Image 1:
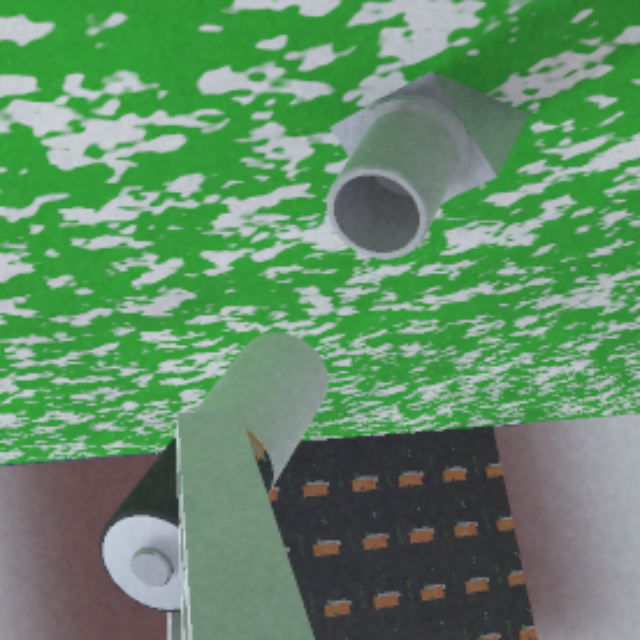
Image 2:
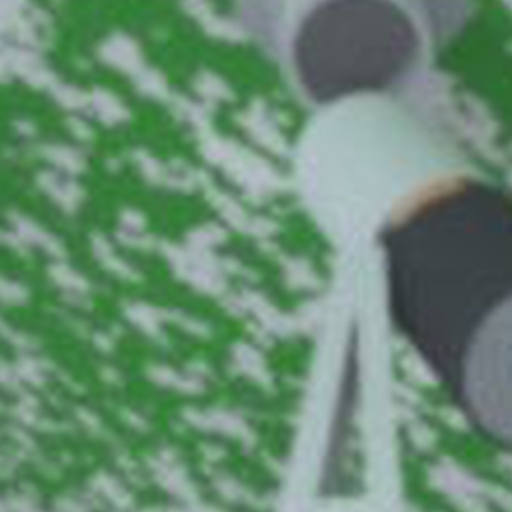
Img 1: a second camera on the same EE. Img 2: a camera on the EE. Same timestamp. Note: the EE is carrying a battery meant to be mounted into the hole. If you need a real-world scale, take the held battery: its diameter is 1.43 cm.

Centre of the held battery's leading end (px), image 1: (282, 375)
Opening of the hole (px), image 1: (376, 214)
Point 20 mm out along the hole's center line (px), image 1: (339, 279)
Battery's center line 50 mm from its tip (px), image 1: (154, 563)
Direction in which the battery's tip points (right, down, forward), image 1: [0.35, -0.49, 0.79]
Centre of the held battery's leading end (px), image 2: (364, 163)
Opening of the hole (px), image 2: (357, 54)
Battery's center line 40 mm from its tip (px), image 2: (503, 314)
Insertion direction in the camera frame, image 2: [-0.08, -0.34, 0.94]
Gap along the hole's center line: 45.6 mm
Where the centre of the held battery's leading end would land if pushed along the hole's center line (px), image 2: (357, 52)
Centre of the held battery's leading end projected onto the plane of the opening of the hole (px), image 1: (374, 214)

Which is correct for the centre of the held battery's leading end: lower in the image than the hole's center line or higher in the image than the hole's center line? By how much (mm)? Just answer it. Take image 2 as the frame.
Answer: Higher, 0.2 mm

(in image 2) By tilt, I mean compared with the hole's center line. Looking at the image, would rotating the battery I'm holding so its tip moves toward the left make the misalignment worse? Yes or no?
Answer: Yes
